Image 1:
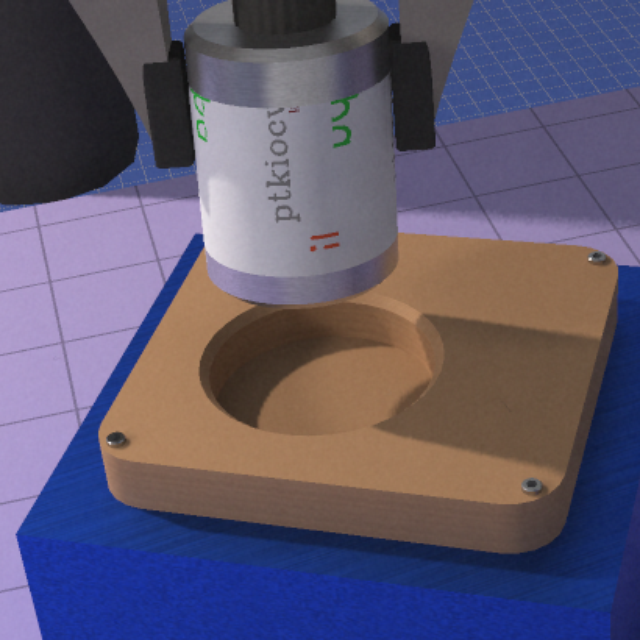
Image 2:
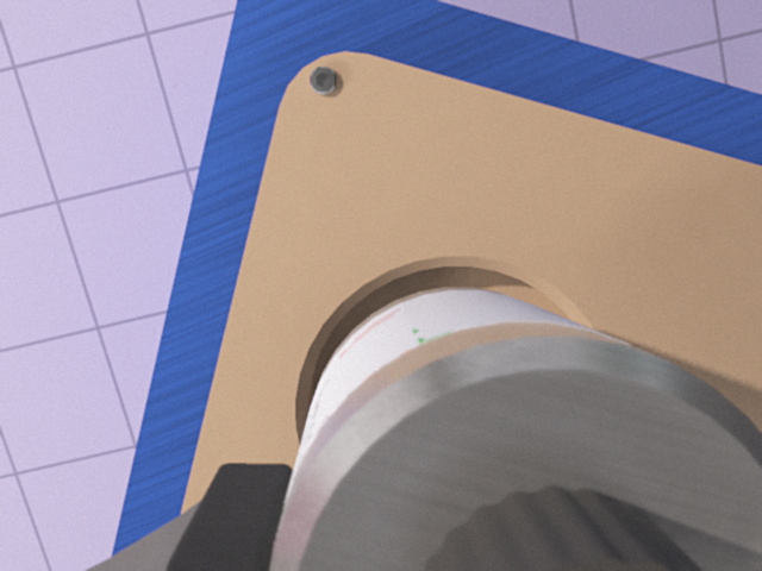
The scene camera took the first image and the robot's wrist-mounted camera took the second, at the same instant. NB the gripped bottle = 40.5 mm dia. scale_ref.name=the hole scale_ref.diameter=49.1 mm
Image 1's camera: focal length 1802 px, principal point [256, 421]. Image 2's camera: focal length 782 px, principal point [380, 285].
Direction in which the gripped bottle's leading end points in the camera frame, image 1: [0.08, 0.86, 0.50]
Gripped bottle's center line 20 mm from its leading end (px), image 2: [477, 474]
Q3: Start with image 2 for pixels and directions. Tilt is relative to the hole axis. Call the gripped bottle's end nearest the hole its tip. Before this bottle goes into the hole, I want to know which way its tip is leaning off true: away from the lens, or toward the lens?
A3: Away from the lens
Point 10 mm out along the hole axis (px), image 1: [316, 320]
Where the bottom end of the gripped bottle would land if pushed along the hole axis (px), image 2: [443, 384]
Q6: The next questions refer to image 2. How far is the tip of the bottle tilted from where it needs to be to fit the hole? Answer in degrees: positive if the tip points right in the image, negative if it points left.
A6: -3°
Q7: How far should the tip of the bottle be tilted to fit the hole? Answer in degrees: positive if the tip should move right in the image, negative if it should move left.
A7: +3°
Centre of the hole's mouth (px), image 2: [455, 413]
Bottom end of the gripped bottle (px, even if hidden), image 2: [455, 430]
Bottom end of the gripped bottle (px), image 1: [303, 269]
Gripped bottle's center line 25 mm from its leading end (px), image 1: [295, 159]
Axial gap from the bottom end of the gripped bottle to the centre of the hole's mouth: 1.99 cm
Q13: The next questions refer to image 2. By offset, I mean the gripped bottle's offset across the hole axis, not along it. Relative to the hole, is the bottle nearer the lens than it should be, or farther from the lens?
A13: Nearer
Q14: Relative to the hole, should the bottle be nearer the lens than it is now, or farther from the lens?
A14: Farther
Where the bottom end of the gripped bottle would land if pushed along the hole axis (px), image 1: [311, 345]
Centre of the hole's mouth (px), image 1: [320, 358]
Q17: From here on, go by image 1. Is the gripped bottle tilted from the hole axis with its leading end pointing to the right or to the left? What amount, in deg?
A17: Left, 2 degrees
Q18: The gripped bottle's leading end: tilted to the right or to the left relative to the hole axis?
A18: Left
